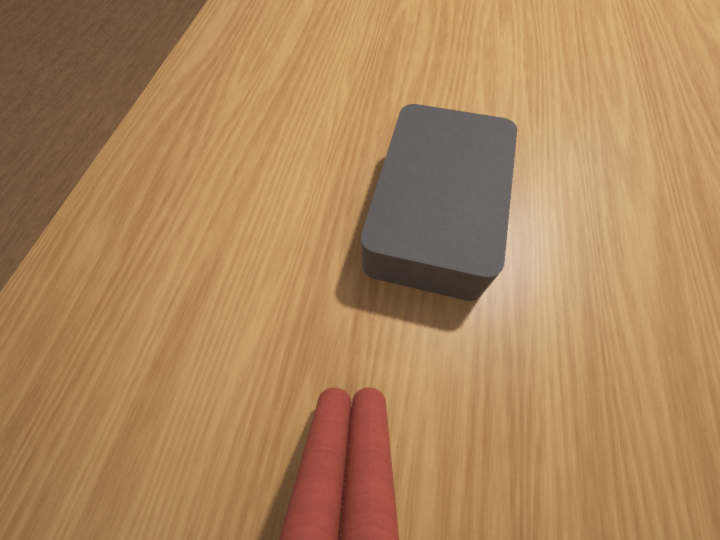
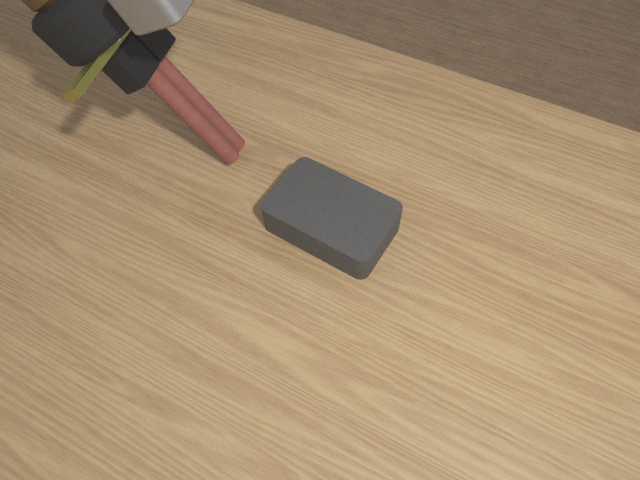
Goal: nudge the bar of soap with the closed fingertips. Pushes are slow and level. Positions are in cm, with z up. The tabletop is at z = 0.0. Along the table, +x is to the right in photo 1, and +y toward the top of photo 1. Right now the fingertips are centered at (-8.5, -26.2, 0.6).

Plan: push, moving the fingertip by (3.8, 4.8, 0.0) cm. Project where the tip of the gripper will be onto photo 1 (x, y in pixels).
(449, 271)

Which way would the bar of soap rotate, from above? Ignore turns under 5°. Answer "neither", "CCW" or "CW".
CCW
